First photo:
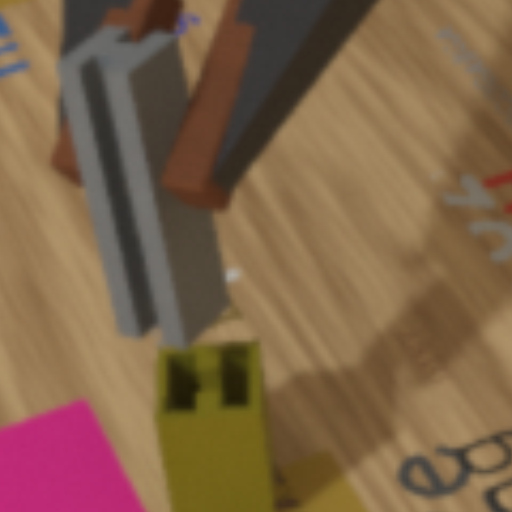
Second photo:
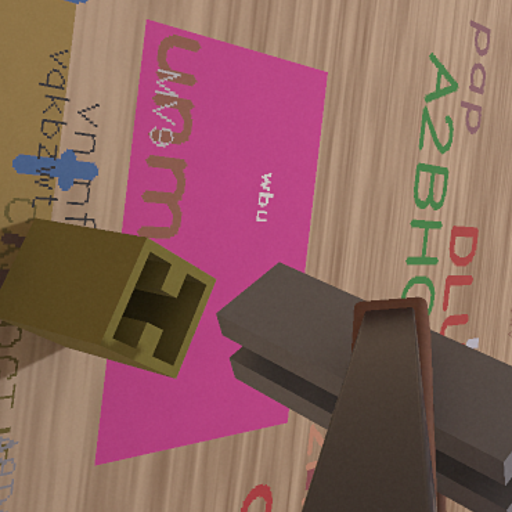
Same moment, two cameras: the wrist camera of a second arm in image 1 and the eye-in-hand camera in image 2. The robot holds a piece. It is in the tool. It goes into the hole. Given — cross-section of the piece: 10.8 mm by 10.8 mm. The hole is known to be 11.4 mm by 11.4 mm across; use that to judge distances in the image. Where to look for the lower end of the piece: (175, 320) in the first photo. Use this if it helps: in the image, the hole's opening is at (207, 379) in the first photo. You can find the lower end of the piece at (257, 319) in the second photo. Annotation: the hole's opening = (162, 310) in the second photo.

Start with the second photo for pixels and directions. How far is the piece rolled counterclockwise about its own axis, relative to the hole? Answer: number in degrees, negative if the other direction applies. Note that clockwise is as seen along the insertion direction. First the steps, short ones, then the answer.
Across its tip, its midline runs from (225, 346) to (286, 294)
Matched to the hole, that would run from (235, 359) to (278, 281)
So it's rolled about 31° clockwise
Final answer: -31

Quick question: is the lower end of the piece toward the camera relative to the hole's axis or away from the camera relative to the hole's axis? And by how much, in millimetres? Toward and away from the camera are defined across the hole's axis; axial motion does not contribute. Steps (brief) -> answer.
The second photo: tip at (257, 319), hole at (162, 310)
The first photo: tip at (175, 320), hole at (207, 379)
Let g be the gap along the axis, d the offset away from the second photo's camera, and s the offset downward in the second photo
s ≈ -1.4 mm
In the second photo it looks 11.3 mm out along the axis: 0.7 g + 0.72 d + 0.01 s = 11.3
In the first photo it looks -3.0 mm across the axis (right is positive): -1.0 d - 0.07 s = -3.0
Solving: g = 13.0 mm, d = 3.1 mm
Final answer: Away, 3.1 mm
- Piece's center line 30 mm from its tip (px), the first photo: (131, 116)
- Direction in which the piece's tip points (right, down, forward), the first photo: [0.14, 0.84, 0.52]
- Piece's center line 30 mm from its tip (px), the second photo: (458, 421)
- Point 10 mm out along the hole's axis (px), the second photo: (219, 323)
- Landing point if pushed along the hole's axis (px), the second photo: (181, 303)
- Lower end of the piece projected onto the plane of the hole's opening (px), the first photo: (187, 391)

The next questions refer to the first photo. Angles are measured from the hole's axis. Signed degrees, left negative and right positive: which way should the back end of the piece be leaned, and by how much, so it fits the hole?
+2°
